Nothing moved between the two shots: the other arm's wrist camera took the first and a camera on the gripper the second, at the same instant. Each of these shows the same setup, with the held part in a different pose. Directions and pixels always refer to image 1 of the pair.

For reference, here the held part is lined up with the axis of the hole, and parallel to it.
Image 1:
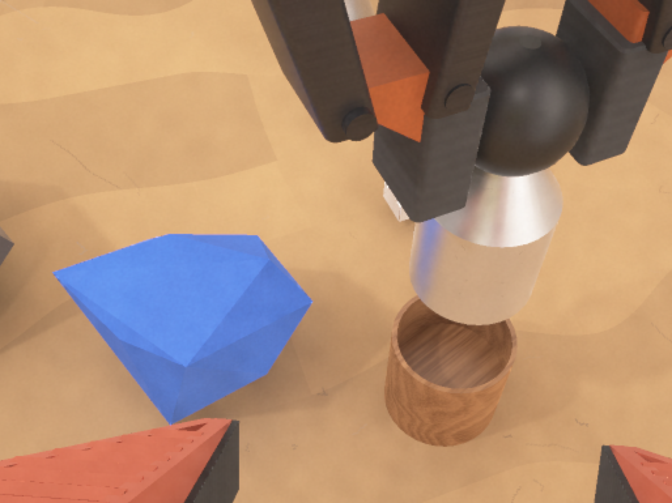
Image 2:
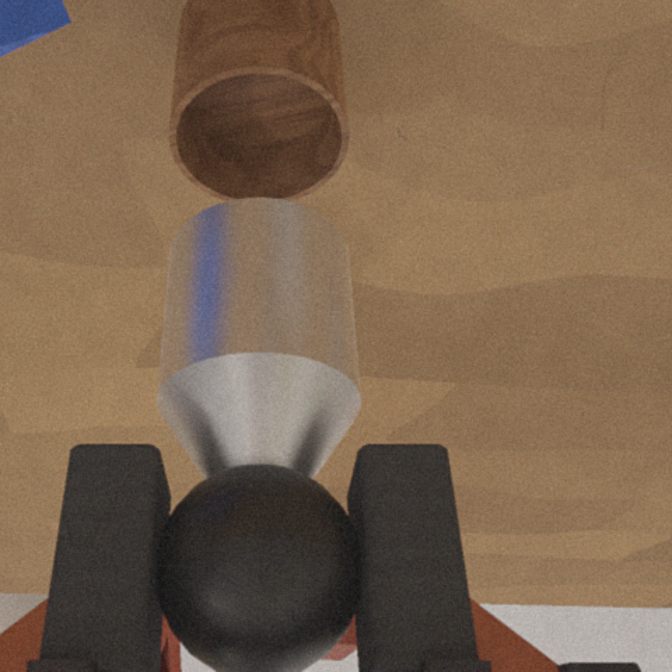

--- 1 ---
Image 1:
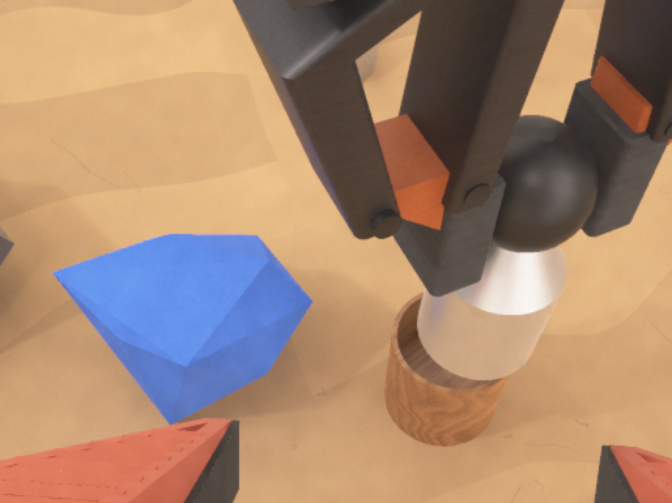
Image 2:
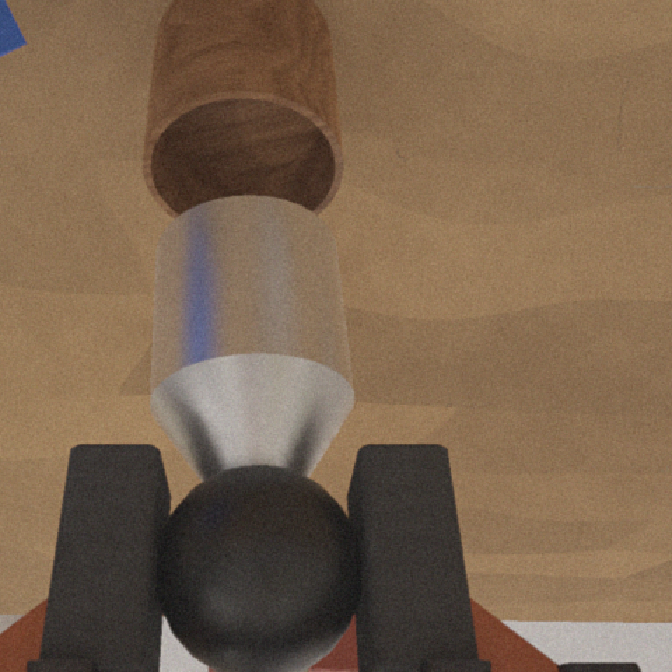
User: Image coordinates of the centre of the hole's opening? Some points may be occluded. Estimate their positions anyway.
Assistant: [454, 338]
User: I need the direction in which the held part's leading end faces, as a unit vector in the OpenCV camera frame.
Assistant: [-0.11, 0.56, 0.82]

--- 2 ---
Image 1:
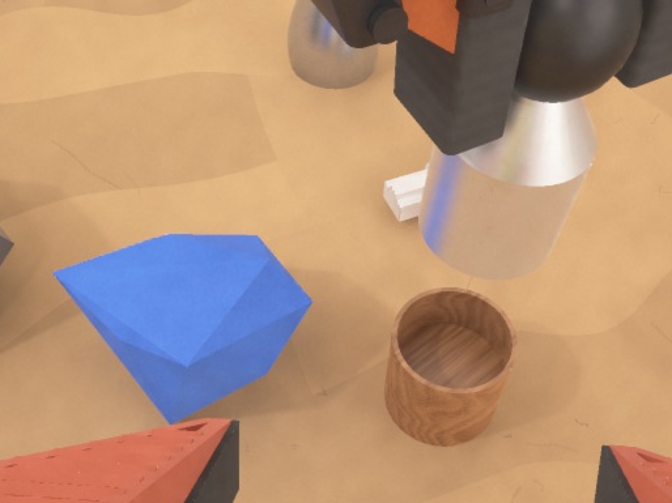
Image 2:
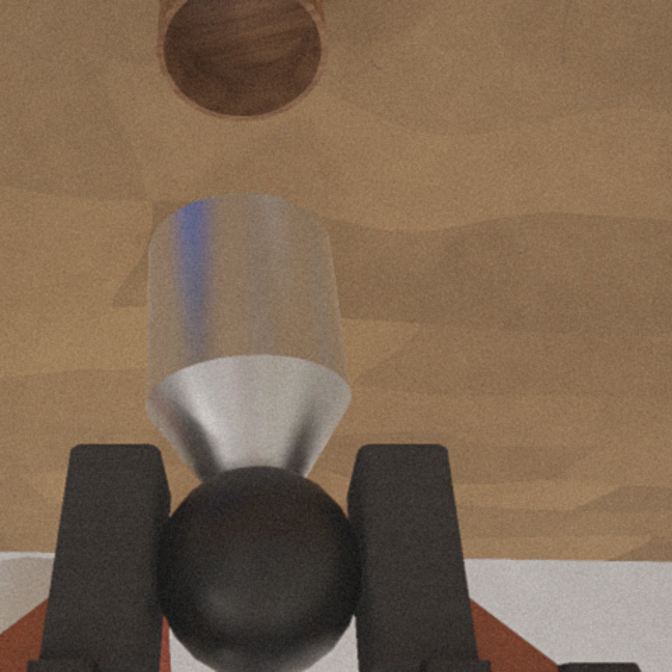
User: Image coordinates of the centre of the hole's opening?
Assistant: [454, 338]
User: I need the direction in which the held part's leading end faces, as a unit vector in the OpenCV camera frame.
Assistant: [-0.12, 0.56, 0.82]

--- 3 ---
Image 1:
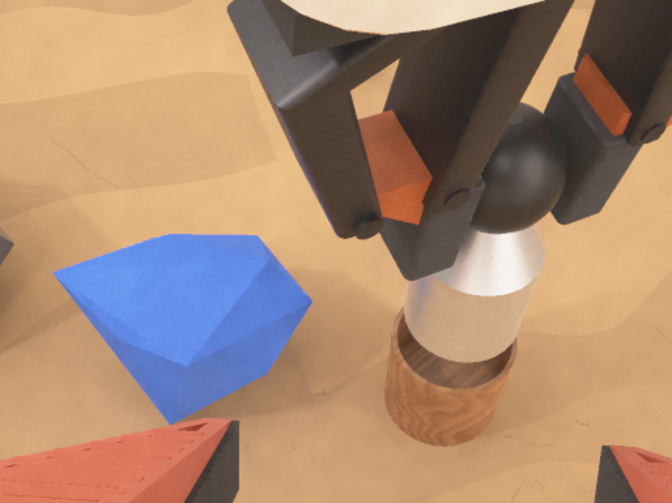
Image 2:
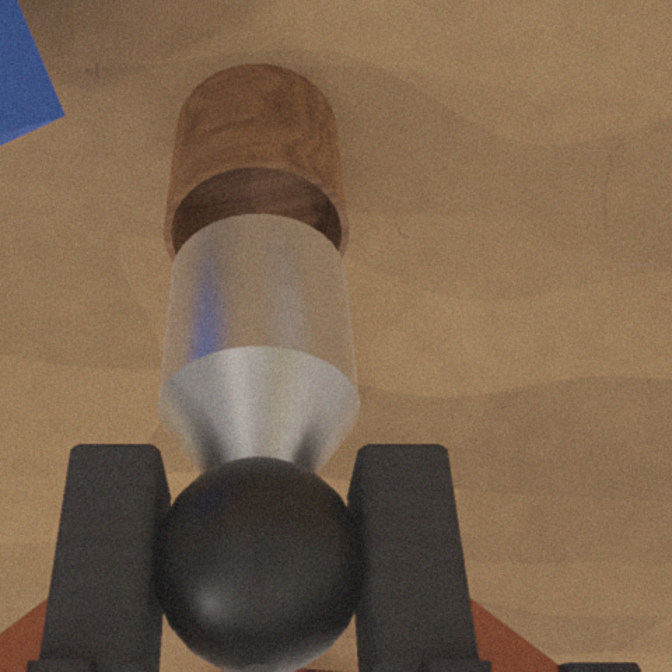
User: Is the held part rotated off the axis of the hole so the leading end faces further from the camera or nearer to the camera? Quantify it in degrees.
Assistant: 0 degrees
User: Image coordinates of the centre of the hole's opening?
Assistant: [454, 338]
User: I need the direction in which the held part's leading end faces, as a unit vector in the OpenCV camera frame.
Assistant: [-0.08, 0.57, 0.82]

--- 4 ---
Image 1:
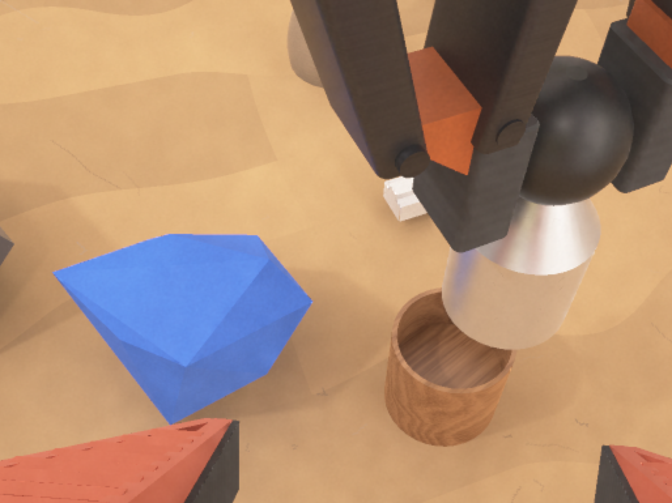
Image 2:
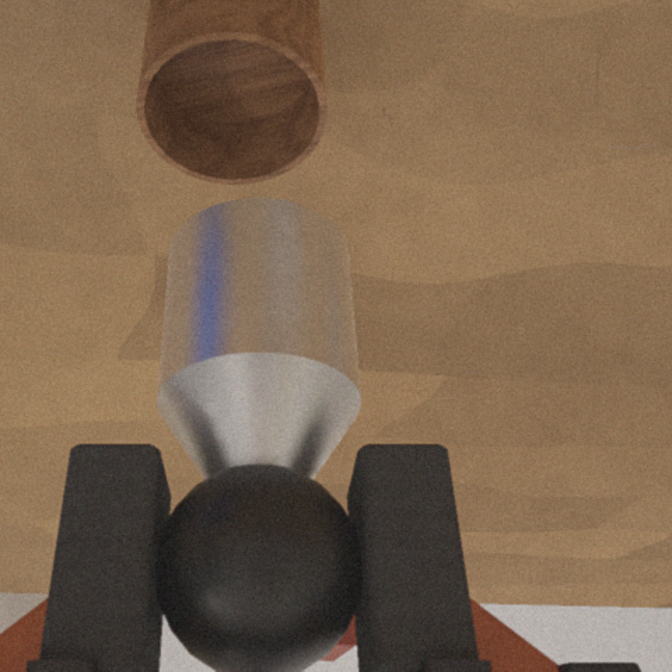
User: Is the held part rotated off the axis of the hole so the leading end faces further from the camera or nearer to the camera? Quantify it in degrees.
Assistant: 0 degrees
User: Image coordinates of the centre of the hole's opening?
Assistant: [454, 338]
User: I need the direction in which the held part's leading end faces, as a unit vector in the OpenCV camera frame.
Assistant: [-0.07, 0.57, 0.82]
